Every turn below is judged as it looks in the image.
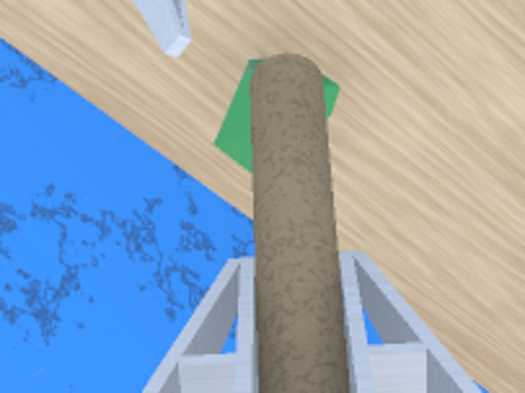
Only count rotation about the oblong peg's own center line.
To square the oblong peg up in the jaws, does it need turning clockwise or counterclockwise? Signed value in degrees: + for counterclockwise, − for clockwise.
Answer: 0
